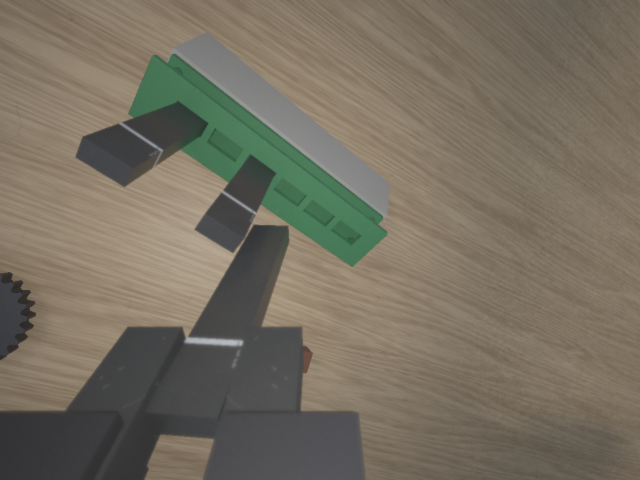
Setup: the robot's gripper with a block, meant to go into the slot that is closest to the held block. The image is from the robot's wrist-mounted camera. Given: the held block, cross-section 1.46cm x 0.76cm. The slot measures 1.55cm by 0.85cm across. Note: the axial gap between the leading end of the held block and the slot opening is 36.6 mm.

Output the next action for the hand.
Tilt the block's rear end 3° right, pivoting on its tip. Roll it 39° clockwise, as seen from its rear end. Move the block 2.2 mm right and 3.3 mm towards the camera. Then push it straight in.

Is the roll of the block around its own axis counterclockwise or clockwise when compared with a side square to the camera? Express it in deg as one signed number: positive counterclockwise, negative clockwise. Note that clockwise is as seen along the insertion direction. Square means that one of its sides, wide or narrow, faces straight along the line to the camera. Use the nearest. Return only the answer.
+26

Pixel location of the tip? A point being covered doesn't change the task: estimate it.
[271, 233]

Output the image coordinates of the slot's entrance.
[290, 192]

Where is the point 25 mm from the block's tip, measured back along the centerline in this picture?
[256, 267]

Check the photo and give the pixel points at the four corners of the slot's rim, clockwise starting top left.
[282, 177], [307, 195], [297, 207], [272, 189]

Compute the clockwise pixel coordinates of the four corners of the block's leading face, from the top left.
[253, 224], [288, 225], [289, 241], [255, 240]

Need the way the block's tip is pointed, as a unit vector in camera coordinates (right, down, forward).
[0.08, -0.49, 0.87]

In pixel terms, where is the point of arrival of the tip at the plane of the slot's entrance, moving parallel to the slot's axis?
[284, 196]

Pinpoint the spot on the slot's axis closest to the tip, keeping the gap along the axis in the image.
[278, 228]
